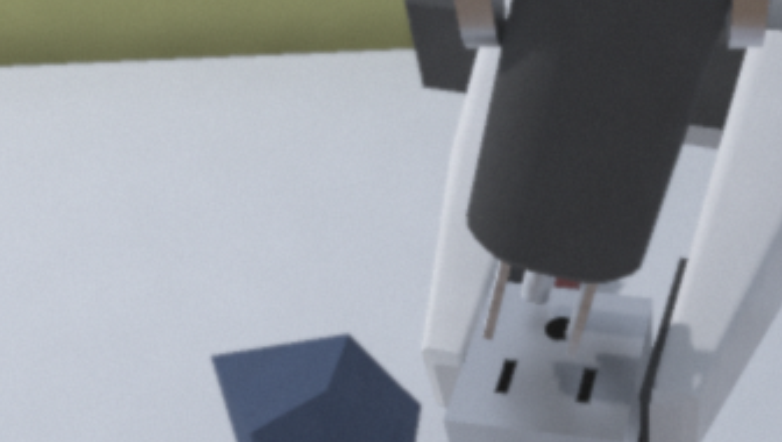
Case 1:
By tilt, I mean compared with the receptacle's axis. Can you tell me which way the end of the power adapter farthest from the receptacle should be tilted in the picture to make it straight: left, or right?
Left
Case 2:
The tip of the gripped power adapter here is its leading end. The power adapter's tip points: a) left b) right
a
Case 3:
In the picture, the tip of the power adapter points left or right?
left
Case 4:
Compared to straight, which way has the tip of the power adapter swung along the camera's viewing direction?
Toward the camera
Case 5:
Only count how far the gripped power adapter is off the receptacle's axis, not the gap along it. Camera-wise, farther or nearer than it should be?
Farther
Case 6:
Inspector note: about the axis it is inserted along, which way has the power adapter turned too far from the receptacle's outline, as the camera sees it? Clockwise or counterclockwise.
counterclockwise
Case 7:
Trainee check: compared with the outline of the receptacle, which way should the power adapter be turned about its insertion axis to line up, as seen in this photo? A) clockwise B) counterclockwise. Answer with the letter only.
A
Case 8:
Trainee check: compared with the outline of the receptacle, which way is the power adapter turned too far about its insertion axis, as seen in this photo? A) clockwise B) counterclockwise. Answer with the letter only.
B
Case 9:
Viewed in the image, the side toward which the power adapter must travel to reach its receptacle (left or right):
Right
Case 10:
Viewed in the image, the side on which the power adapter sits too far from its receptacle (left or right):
Left
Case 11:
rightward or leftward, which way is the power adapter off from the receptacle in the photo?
leftward
